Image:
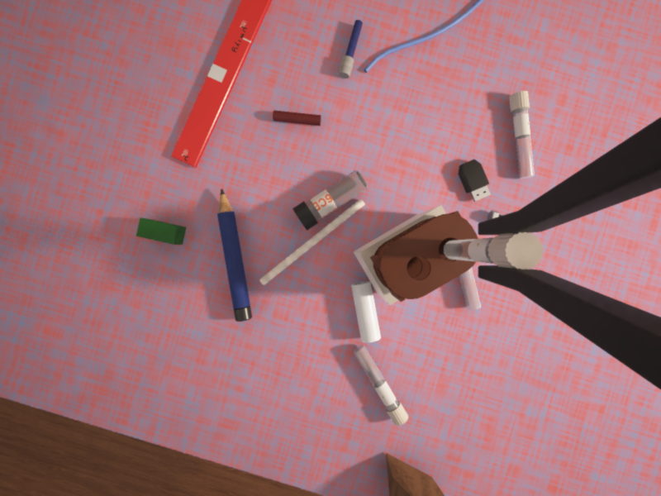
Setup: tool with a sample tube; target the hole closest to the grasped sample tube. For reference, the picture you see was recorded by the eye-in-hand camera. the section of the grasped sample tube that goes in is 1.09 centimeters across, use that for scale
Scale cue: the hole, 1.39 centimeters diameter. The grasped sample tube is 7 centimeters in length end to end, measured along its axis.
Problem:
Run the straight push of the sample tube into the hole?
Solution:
Yes. It's lined up and straight, so guide it straight in.

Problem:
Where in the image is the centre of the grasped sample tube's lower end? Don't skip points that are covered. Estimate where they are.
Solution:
(452, 249)

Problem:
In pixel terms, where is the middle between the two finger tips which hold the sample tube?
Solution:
(488, 250)

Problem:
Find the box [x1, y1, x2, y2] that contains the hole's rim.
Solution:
[438, 237, 462, 261]

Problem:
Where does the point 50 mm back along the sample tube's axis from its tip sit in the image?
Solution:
(496, 250)

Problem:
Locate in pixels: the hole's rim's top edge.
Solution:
(450, 237)

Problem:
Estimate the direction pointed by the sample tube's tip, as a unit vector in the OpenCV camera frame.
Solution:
[0.00, 0.00, 1.00]

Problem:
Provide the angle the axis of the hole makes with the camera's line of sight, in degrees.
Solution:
20°

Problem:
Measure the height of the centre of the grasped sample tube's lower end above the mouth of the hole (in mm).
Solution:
1.9 mm

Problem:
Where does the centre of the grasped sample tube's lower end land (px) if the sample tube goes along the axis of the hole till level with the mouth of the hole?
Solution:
(451, 249)

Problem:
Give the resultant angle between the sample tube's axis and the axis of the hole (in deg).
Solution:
0°
